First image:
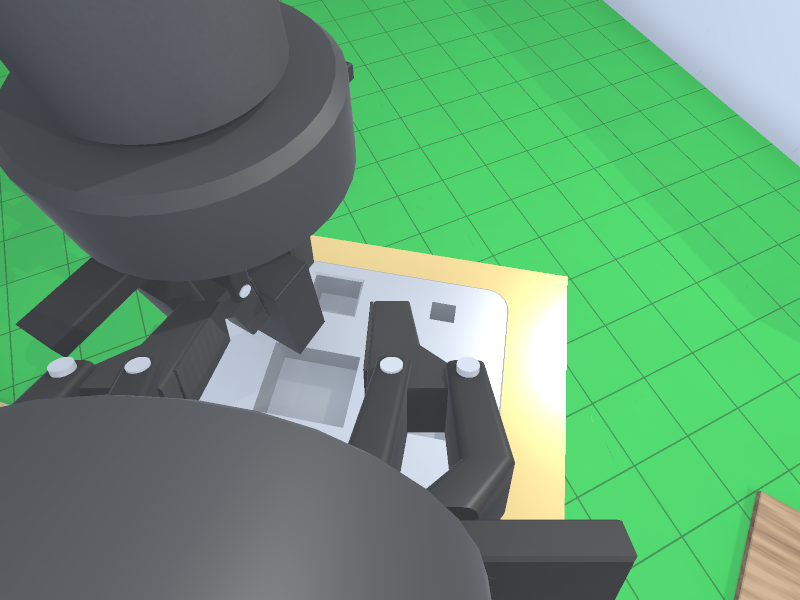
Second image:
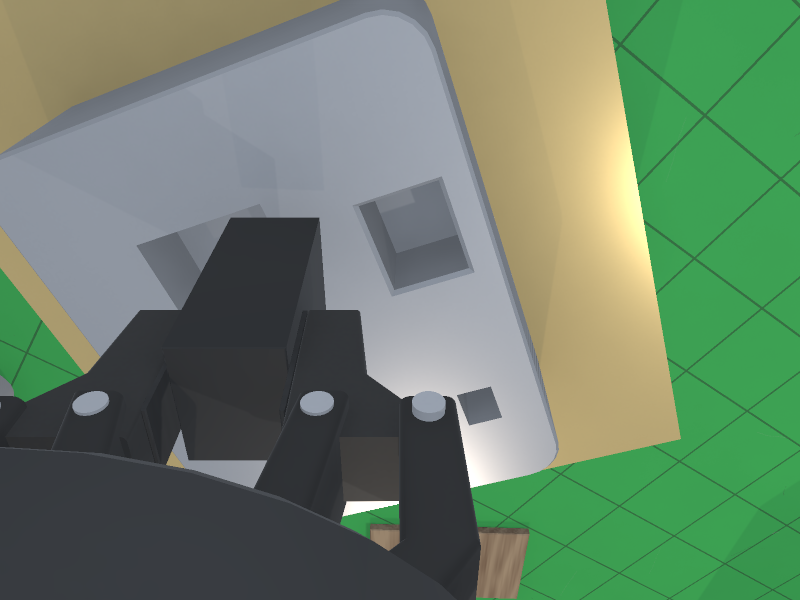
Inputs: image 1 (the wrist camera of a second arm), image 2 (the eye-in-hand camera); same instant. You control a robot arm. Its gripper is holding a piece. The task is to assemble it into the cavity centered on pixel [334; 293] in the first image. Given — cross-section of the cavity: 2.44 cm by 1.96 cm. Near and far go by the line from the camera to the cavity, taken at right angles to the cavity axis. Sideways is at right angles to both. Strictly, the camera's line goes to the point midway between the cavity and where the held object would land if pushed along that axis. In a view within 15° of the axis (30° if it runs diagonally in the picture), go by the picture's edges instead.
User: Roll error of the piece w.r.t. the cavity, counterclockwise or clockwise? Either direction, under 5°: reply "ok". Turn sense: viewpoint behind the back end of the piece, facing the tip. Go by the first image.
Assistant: clockwise

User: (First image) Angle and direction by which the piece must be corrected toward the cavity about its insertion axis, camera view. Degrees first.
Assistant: 19.7° counterclockwise

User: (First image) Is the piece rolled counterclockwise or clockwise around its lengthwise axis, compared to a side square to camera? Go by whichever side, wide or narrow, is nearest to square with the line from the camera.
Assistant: counterclockwise

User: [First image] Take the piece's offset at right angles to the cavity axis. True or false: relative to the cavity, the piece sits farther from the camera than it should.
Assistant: False

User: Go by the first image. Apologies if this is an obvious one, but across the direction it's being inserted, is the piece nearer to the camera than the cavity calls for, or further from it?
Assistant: nearer

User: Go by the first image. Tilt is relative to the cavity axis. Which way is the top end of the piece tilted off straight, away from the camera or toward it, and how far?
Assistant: Away from the camera, 1.8 degrees

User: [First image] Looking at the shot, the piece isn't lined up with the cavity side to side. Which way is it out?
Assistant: Left

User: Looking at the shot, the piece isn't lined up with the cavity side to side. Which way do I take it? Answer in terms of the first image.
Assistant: Right
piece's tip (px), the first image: (291,326)
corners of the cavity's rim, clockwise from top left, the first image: (316,273), (362,281), (353,314), (305,306)
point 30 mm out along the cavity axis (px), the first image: (326,261)
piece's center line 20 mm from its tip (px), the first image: (282,304)
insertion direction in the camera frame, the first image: [-0.01, 0.47, 0.88]
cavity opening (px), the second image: (415,239)
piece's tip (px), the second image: (280,266)
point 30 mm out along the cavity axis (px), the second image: (414,309)
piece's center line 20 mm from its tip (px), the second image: (264,315)
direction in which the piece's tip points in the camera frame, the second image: [0.00, -0.53, 0.85]
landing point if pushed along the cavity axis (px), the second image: (291,235)
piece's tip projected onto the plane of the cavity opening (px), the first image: (298,338)
